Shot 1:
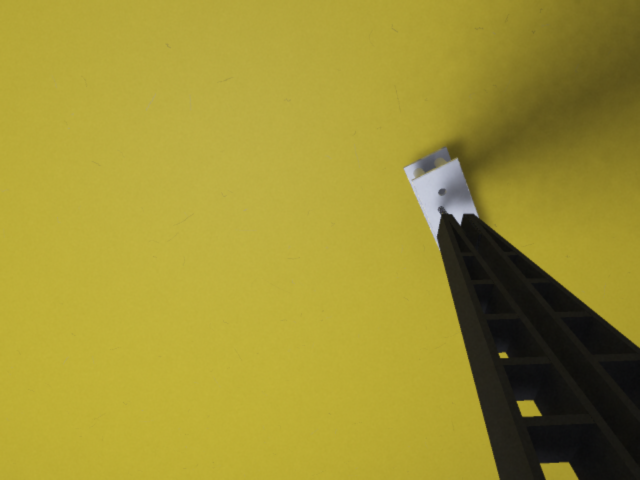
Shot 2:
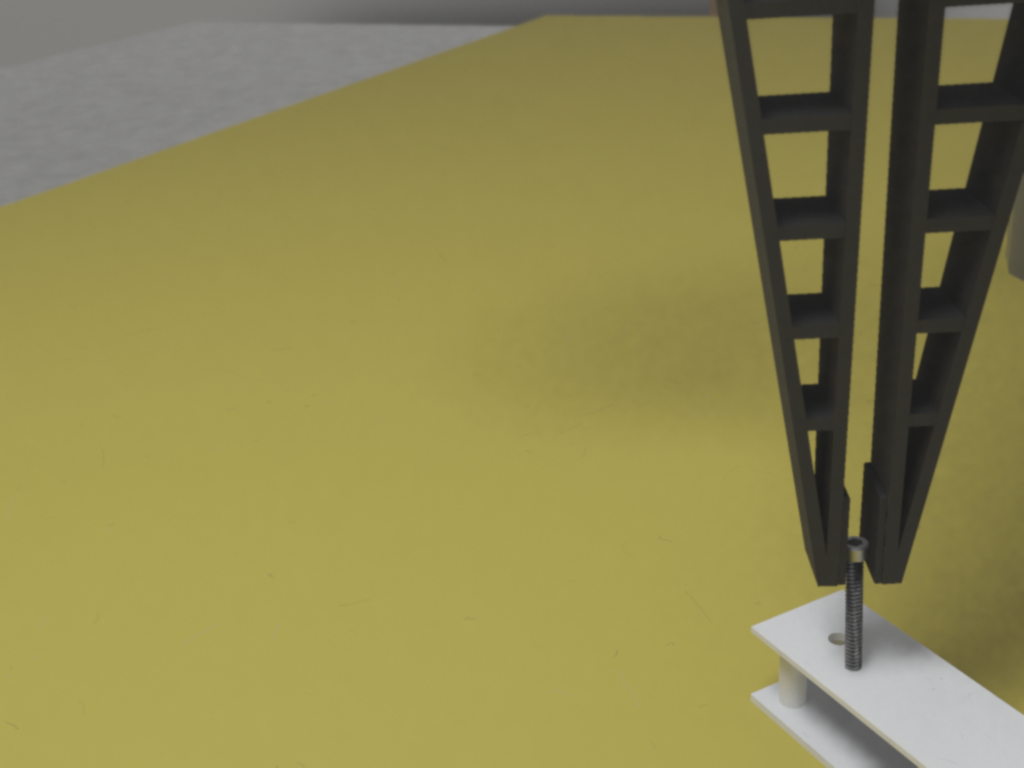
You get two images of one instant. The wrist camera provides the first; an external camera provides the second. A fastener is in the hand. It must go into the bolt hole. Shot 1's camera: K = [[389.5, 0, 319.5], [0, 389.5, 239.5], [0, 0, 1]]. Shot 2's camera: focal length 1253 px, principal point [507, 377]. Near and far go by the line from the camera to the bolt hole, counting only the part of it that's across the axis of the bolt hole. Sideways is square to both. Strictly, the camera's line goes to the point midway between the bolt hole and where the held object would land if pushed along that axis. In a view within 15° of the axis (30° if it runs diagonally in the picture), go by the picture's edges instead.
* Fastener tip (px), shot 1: [440, 208]
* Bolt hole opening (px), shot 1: [442, 192]
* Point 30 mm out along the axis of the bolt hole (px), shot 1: [466, 224]
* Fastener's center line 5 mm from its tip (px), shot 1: [443, 213]
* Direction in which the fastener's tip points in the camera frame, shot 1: [-0.03, -0.49, 0.87]
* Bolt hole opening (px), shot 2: [838, 639]
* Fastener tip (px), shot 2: [853, 667]
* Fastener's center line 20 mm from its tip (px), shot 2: [854, 566]
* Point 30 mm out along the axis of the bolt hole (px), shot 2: [844, 491]
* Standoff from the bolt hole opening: 0.2 mm
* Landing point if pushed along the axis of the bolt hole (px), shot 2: [853, 668]
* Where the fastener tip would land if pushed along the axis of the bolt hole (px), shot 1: [440, 208]

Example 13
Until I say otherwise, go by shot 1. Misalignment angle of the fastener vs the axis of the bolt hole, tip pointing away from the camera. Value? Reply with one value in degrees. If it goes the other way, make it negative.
2

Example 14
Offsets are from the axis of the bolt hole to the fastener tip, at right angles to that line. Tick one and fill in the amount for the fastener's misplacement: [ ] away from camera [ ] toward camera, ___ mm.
Away from camera, 6.8 mm

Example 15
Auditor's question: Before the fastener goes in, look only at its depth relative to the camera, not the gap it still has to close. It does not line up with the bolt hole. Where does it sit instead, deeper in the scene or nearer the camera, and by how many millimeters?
Deeper in the scene, 6.8 mm
